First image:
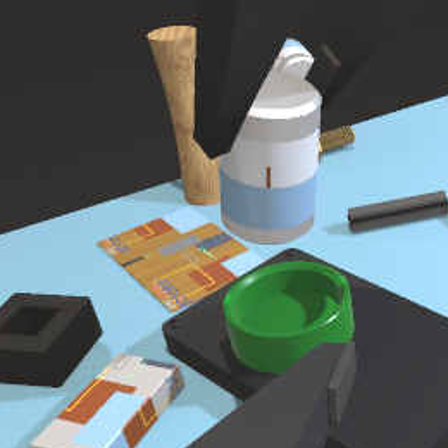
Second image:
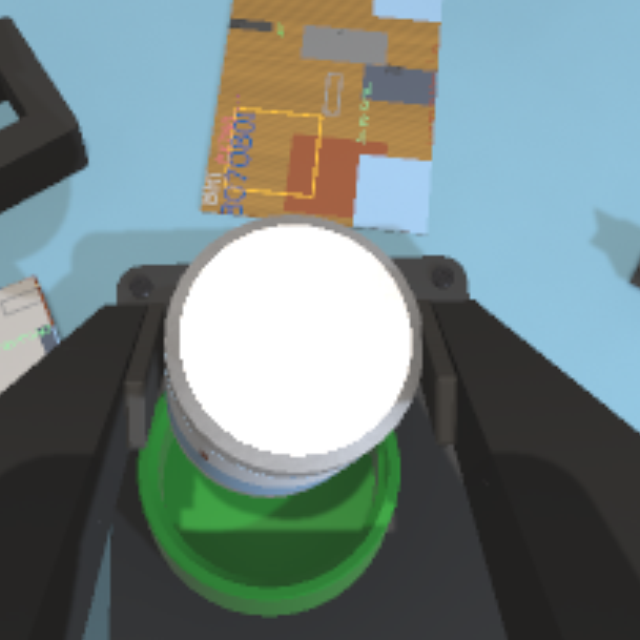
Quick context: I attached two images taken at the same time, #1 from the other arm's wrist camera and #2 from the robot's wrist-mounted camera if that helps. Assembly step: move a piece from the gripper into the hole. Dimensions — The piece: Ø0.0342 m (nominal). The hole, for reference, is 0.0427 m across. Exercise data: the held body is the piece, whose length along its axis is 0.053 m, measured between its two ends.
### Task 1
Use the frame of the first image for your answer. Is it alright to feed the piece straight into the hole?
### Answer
Not yet. Tilt the piece's back end 9° left and 6° away from the camera, pivoting on its leading end. Then push it straight in.
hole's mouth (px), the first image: (286,296)
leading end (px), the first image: (268,220)
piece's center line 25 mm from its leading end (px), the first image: (268,163)
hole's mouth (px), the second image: (268,463)
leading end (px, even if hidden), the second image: (267,394)
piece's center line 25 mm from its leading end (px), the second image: (279,371)
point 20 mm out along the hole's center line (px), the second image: (268,434)
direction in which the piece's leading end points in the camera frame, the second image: [-0.07, 0.30, 0.95]
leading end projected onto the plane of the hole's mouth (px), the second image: (267,449)
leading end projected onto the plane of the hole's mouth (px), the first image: (282,293)
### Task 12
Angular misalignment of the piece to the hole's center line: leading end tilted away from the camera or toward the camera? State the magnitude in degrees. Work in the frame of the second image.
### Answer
10° away
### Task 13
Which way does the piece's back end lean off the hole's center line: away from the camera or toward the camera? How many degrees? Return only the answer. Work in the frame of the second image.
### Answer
10° toward
